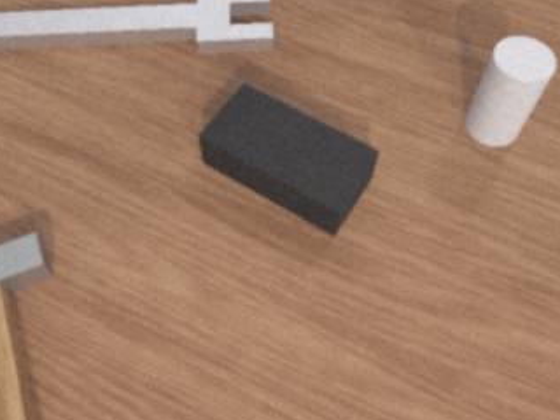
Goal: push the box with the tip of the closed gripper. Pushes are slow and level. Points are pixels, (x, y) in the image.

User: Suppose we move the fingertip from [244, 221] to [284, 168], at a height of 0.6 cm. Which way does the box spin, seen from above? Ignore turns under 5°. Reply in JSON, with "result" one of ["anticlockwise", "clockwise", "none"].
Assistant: {"result": "none"}
